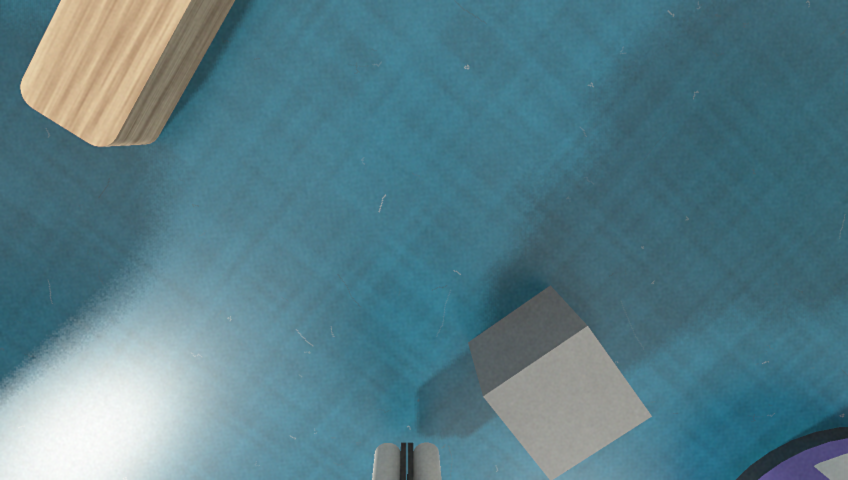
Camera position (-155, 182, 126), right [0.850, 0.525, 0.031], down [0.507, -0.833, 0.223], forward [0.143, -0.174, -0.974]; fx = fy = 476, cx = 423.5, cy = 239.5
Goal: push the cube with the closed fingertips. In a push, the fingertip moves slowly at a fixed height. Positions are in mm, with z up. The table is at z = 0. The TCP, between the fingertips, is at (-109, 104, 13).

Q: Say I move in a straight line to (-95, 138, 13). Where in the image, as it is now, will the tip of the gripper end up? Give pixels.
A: (515, 397)

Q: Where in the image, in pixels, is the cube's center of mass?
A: (550, 375)

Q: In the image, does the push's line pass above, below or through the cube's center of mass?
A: Through it

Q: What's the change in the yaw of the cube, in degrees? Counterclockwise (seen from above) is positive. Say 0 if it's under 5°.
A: 0

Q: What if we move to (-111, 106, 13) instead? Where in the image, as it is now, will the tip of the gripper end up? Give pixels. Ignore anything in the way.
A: (401, 460)

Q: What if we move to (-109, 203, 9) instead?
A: (613, 160)
